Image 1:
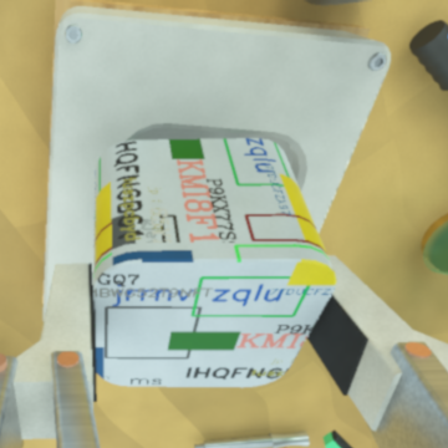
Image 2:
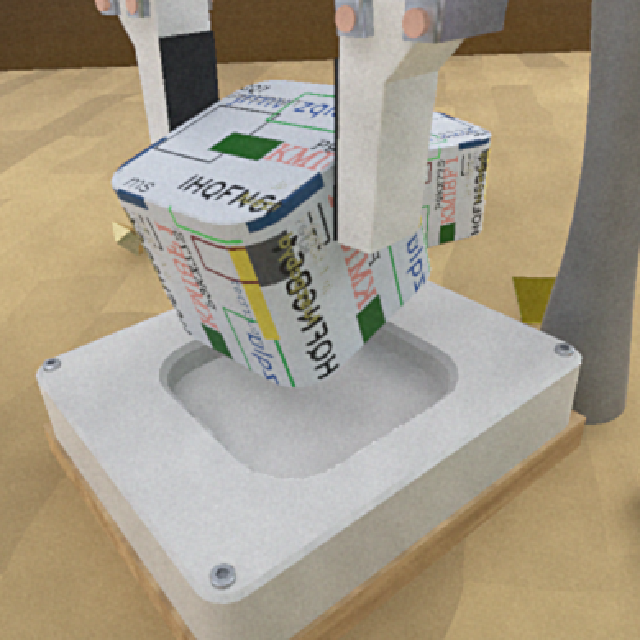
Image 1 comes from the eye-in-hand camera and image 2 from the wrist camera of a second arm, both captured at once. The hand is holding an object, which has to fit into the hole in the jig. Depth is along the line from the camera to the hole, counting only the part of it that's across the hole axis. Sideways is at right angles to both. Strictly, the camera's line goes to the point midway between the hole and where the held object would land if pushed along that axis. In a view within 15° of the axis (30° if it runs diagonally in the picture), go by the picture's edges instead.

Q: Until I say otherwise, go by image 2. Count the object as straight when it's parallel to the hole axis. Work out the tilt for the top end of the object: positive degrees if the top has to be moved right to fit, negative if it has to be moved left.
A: +12°
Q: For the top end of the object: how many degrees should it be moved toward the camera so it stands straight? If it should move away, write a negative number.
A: -8°
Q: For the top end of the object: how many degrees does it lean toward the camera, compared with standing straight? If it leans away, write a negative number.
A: +8°
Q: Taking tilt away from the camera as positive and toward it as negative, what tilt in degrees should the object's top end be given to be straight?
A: +8°
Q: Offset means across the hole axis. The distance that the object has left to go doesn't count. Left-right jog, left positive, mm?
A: 0.8 mm
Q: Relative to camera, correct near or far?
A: Near
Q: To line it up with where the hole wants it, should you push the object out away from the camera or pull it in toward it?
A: Pull in
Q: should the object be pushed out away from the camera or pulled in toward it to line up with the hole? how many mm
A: pulled in toward the camera, 14.4 mm
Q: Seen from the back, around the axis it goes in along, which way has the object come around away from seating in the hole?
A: Counterclockwise
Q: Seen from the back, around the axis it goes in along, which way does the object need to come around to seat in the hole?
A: Clockwise
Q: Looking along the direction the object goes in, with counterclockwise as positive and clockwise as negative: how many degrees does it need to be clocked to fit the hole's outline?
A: -6°
